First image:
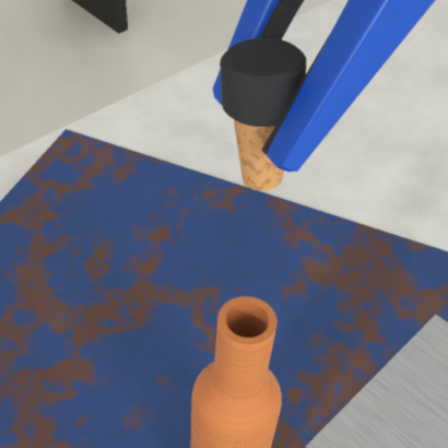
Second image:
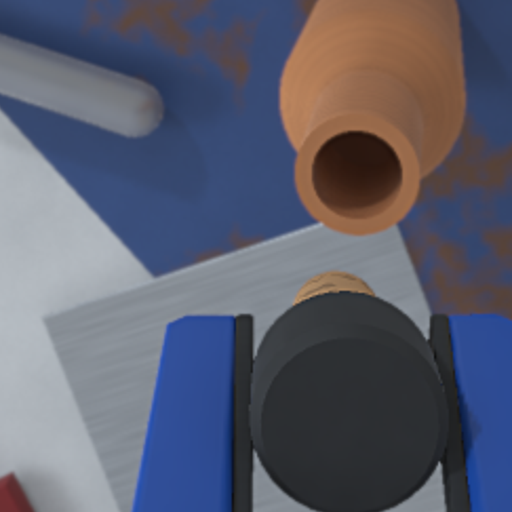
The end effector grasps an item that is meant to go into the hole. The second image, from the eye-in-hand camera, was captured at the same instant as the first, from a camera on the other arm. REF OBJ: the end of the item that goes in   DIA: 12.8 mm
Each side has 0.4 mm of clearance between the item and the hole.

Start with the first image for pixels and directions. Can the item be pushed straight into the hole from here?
No. Swing the item's back end 6 degrees right and 4 degrees towards the camera, pivoting on its tip. Move the item 1.0 mm right. Then slide it straight in.

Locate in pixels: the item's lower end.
[262, 178]

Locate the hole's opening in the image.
[247, 319]

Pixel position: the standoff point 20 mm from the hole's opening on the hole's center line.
[252, 279]

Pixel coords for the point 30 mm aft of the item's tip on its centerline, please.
[263, 58]

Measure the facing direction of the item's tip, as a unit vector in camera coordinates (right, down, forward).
[0.04, 0.64, 0.76]

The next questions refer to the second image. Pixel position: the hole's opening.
[356, 175]

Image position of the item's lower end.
[336, 314]

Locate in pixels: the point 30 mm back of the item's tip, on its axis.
[349, 422]

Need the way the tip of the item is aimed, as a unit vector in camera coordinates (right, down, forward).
[0.04, -0.06, 1.00]

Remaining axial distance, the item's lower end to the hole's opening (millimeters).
57.5 mm

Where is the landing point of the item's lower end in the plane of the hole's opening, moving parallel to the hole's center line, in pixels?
[362, 170]

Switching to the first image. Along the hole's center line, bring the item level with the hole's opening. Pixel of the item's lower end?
[244, 318]
